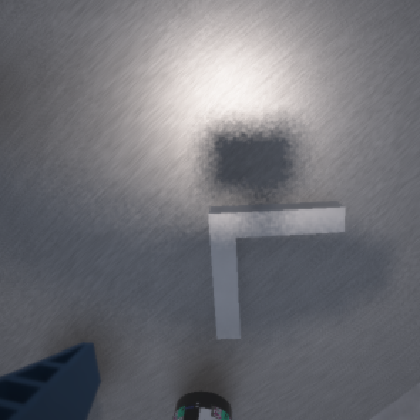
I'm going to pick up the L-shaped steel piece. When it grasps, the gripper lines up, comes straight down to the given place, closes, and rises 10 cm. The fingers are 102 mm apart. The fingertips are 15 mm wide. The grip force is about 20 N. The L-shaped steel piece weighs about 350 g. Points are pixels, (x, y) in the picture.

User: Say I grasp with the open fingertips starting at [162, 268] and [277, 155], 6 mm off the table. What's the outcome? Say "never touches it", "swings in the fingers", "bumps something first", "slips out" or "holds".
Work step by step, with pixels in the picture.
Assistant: Way in: clear.
The fingers overlap it by 13 mm from their tips.
They meet a corner or a slope.
That's too steep for friction to hold.
Answer: slips out
